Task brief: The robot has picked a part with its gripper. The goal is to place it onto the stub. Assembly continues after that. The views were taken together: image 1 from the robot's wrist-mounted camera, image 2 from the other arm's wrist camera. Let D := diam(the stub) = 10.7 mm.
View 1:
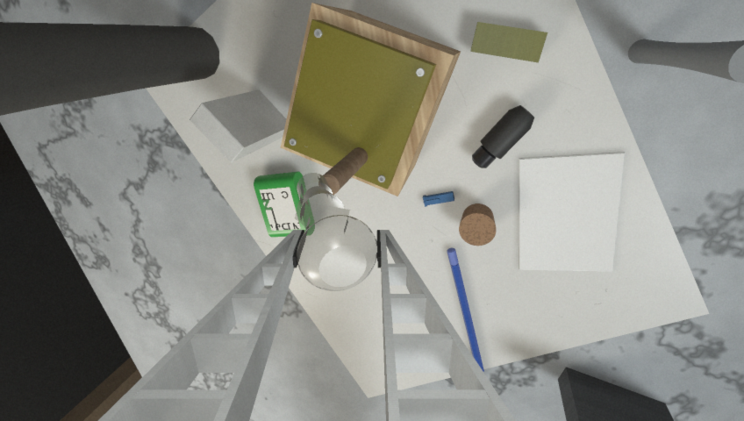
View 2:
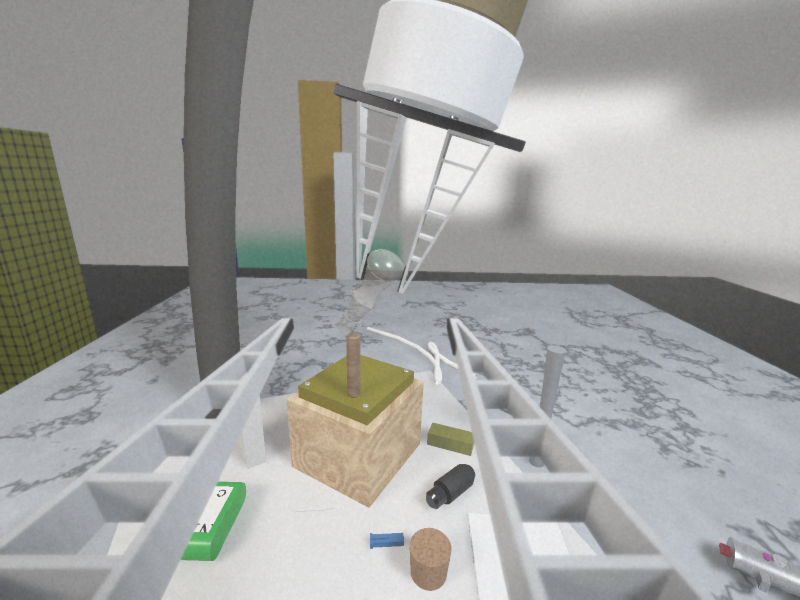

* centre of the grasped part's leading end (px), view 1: (312, 187)
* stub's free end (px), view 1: (328, 185)
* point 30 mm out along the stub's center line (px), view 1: (302, 209)
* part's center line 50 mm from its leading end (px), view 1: (331, 237)
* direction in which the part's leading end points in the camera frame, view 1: [-0.27, -0.42, 0.87]
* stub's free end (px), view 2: (353, 334)
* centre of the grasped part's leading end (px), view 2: (345, 329)
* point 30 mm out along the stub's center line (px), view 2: (352, 297)
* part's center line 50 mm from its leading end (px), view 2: (377, 278)
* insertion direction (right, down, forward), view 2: [-0.03, 0.95, 0.32]
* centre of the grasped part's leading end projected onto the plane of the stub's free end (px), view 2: (345, 334)
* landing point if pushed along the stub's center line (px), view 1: (315, 184)

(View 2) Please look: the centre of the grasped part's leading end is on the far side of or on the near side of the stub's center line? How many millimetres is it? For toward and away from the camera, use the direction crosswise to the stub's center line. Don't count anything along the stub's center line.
far side, 2.0 mm

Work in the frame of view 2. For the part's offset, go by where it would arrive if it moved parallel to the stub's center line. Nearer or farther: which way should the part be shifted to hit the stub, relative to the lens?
Nearer

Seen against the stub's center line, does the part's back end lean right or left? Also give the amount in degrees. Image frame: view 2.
right, 28 degrees

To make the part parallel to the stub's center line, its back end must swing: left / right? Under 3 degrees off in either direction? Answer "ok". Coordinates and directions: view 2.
left

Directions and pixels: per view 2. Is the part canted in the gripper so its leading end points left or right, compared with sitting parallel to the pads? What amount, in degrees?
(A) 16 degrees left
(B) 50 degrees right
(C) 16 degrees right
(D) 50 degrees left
A

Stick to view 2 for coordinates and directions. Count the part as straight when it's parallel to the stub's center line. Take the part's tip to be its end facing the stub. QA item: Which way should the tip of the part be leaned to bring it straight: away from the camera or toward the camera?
The tip should be leaned 13° toward the camera.

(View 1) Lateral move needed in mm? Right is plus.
6.5 mm

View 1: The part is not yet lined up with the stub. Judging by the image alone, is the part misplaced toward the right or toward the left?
Toward the left

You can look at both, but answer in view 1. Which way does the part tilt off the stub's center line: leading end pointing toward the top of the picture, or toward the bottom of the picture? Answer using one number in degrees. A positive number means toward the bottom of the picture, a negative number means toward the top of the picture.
-2

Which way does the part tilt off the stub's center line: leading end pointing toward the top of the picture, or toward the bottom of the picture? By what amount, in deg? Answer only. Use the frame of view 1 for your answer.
up, 2 degrees
